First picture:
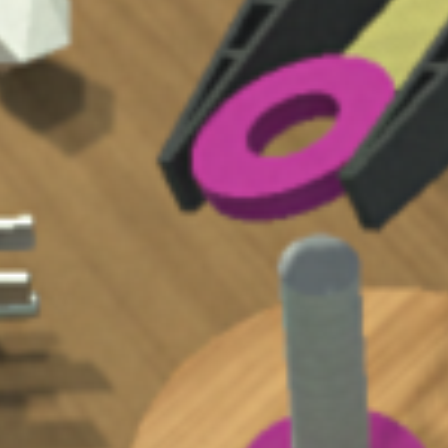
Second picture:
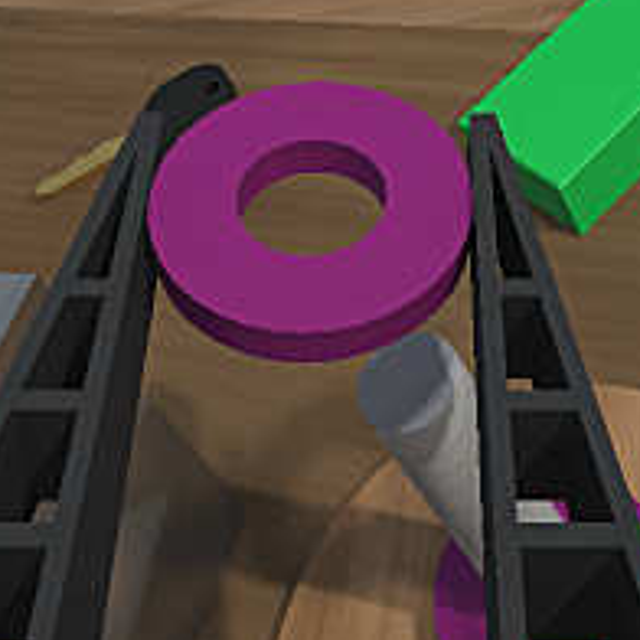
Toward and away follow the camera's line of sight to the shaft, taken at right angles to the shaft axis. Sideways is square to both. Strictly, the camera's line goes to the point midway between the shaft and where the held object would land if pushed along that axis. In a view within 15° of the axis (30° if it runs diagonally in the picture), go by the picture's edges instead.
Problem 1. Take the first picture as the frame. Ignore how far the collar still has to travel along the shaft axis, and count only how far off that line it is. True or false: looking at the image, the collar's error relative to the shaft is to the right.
False
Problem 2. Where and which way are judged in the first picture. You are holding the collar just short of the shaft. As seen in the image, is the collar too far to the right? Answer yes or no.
No
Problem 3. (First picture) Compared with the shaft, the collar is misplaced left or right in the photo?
Left
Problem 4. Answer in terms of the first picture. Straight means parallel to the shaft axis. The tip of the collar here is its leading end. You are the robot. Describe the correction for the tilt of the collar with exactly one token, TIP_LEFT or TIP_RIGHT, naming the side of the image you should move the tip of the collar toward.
TIP_LEFT
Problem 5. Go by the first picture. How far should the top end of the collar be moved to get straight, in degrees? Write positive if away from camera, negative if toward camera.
-12.0°
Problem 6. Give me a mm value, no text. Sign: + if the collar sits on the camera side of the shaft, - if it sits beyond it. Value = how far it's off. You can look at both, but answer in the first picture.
1.5
